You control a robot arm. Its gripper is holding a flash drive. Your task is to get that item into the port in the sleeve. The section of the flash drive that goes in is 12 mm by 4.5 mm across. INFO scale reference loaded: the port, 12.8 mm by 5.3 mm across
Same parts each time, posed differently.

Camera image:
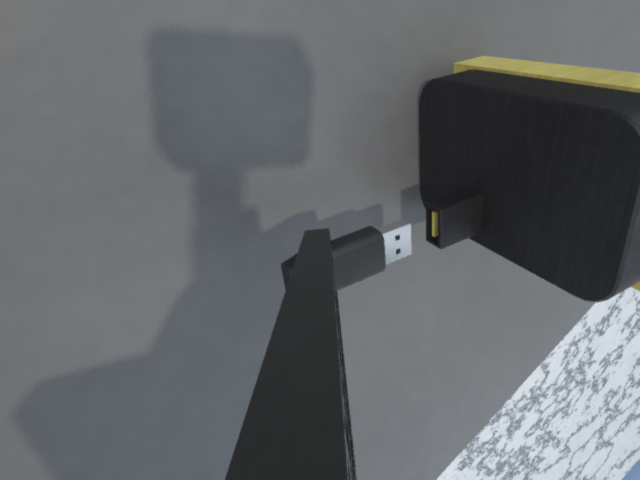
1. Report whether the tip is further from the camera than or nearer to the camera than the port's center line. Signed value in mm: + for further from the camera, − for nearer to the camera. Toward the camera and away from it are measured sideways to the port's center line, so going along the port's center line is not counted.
0.0
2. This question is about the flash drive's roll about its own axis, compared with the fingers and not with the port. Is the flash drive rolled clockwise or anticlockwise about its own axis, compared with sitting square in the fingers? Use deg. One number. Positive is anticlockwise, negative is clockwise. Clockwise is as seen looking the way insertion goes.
0
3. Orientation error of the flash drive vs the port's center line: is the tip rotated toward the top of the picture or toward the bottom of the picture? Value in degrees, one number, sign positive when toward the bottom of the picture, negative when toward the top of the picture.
0
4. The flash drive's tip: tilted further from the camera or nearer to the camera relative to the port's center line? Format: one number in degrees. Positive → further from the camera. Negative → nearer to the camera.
0
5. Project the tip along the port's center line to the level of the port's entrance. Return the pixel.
(433, 226)

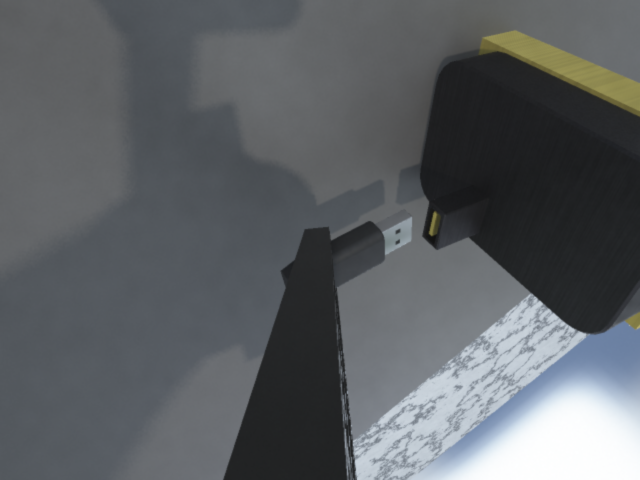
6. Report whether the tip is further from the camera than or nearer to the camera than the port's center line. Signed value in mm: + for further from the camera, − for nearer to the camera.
2.8
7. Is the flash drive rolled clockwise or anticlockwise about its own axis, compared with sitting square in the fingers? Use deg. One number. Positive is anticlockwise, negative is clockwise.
-17
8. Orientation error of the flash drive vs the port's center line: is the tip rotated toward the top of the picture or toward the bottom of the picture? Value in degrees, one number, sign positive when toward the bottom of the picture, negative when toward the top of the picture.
-7
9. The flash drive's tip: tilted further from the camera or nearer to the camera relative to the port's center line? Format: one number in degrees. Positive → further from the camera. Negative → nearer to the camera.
-7
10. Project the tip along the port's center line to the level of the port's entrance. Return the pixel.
(424, 218)

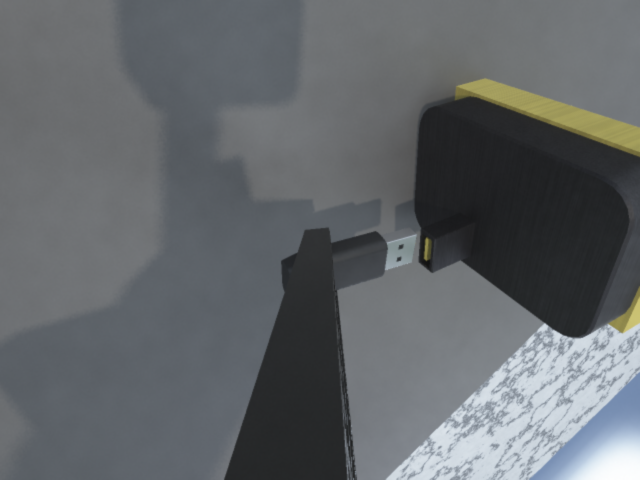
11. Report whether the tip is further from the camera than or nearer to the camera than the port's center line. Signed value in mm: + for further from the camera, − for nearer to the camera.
-10.1
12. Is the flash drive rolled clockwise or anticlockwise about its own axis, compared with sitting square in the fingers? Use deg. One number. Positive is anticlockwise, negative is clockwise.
-11
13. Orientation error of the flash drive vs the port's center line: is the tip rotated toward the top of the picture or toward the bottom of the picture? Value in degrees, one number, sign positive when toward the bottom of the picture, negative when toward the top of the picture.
6
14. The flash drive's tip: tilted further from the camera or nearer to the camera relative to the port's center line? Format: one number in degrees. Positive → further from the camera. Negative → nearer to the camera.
-1
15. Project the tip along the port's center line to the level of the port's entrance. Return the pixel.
(436, 234)

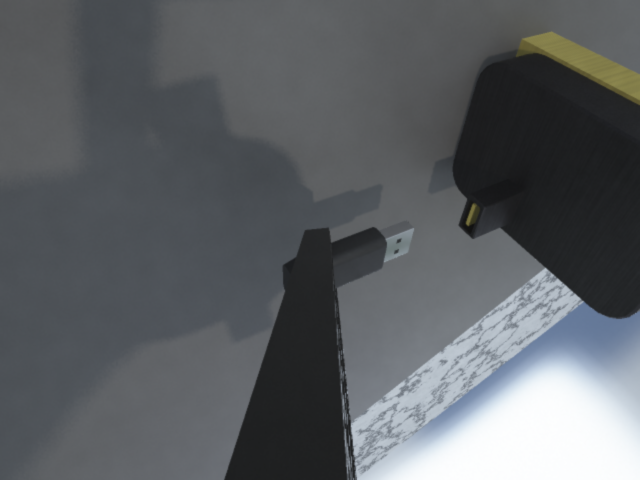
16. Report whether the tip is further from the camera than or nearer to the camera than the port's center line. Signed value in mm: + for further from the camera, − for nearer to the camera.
1.5
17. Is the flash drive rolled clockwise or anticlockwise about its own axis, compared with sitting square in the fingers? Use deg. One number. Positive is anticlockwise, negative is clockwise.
-19
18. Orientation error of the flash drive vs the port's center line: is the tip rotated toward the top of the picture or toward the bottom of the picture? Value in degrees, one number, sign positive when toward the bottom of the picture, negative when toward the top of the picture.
0
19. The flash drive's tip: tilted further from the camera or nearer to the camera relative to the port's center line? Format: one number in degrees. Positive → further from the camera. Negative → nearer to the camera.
0
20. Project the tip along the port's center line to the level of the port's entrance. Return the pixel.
(465, 213)

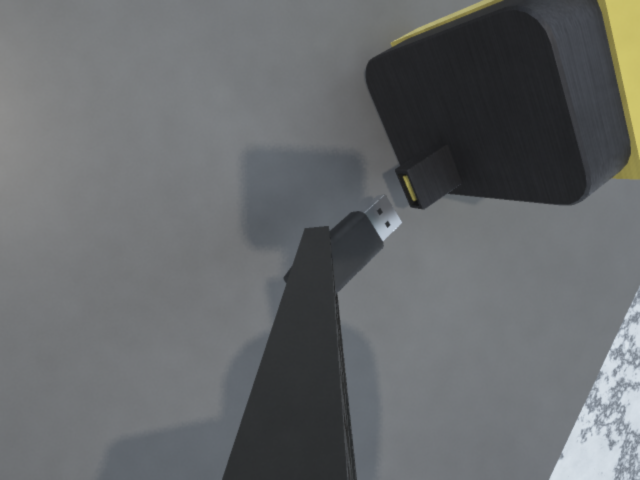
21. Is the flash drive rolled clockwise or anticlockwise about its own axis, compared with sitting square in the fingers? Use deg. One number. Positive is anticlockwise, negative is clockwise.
24
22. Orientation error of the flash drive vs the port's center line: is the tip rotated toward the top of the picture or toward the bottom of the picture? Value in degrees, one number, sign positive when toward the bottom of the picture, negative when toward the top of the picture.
-7
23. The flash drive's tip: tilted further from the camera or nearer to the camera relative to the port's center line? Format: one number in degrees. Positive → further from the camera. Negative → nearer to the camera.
9
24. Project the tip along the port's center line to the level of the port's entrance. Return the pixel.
(411, 194)
